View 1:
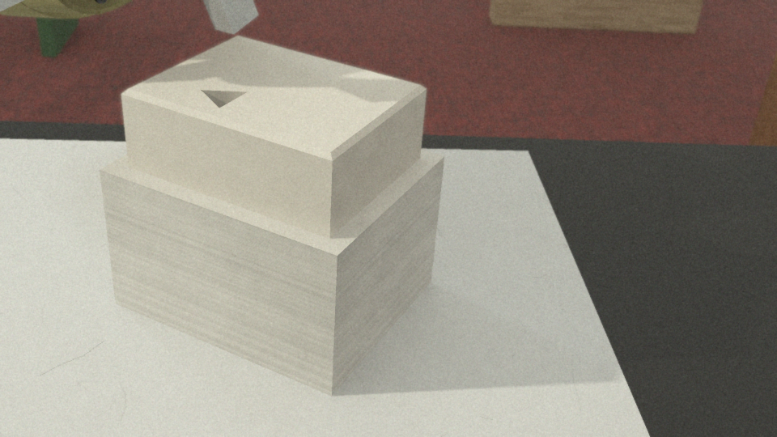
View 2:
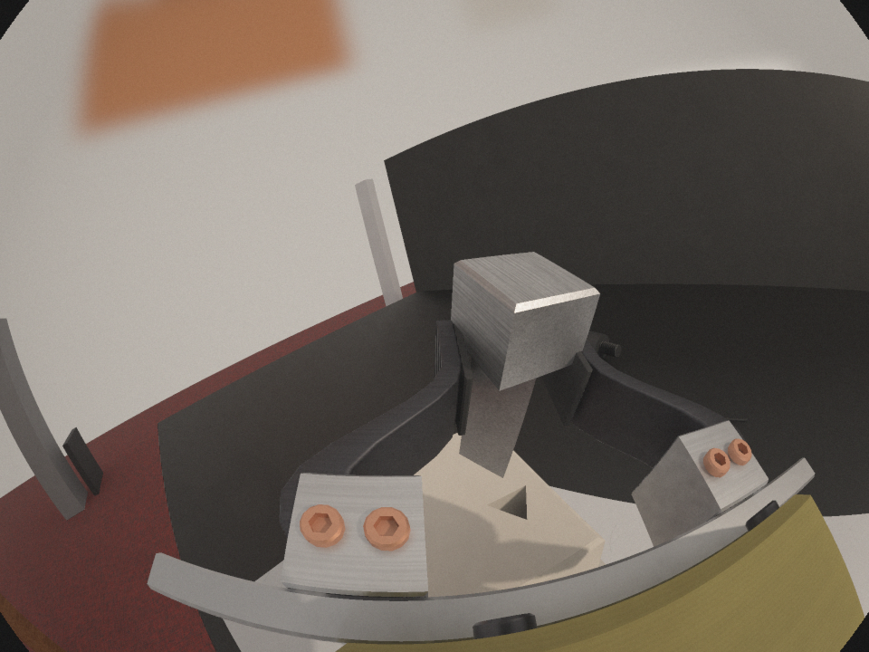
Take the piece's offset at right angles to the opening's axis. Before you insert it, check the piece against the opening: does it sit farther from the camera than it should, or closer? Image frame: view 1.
Farther
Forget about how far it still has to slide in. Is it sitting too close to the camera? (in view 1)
No
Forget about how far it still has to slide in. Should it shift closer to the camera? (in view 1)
Yes
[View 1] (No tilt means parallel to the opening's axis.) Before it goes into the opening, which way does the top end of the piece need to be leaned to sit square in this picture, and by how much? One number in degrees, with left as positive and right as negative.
-20°
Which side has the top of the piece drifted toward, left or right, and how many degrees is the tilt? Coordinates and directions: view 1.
Left, 20°
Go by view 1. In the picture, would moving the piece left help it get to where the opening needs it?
Yes
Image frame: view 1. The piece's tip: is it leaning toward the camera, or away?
toward
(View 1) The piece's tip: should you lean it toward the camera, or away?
away
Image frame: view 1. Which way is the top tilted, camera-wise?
Away from the camera.
